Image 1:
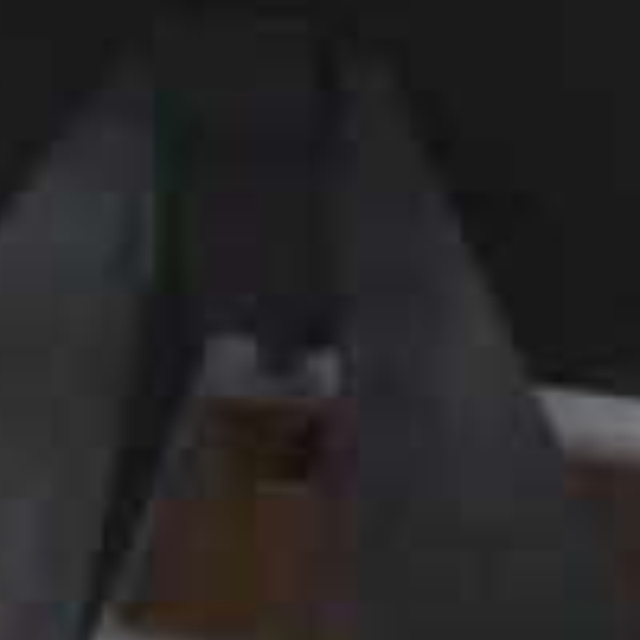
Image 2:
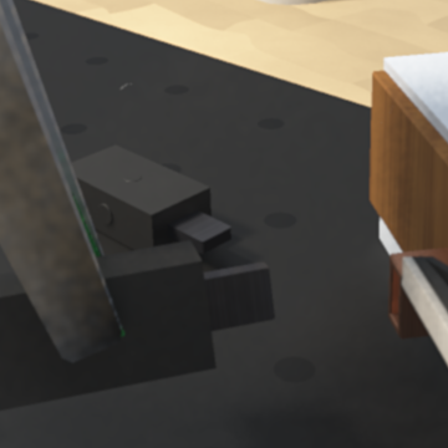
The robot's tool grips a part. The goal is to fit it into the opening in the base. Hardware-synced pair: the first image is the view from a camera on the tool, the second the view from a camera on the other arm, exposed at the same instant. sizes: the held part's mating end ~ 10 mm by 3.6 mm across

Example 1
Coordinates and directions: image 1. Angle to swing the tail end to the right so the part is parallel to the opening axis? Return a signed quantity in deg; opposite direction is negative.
2
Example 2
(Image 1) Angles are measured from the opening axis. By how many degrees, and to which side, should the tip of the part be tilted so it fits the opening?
2° to the left
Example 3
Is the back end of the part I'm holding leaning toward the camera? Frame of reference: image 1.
No.
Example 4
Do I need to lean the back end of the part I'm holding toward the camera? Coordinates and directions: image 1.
Yes.
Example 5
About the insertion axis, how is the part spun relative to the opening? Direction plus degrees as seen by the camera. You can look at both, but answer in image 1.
CCW 13°
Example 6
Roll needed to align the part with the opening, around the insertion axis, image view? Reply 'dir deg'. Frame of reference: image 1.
cw 13
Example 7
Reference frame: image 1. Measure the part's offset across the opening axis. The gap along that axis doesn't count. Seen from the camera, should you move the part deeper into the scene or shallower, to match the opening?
Deeper
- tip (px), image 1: [281, 341]
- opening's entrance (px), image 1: [301, 439]
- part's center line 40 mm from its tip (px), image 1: [248, 47]
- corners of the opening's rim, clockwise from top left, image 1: [295, 400], [331, 406], [308, 479], [270, 471]
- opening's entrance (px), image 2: [394, 296]
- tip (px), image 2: [270, 290]
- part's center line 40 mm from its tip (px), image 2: [53, 330]
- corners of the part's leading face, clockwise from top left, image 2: [264, 263], [269, 268], [275, 317], [270, 311]
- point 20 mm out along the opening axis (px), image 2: [290, 308]
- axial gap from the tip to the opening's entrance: 24 mm
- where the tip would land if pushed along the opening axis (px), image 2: [395, 276]
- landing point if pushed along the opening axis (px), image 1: [288, 469]
